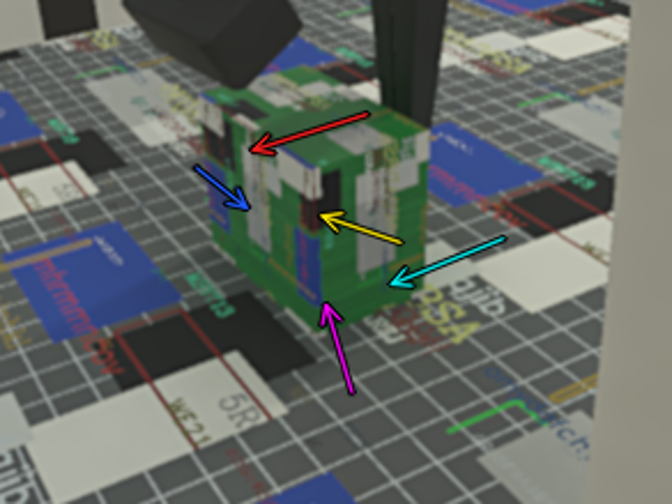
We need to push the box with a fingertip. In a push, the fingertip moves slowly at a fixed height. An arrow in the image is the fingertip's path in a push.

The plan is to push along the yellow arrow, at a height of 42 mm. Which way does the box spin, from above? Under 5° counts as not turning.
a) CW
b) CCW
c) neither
a
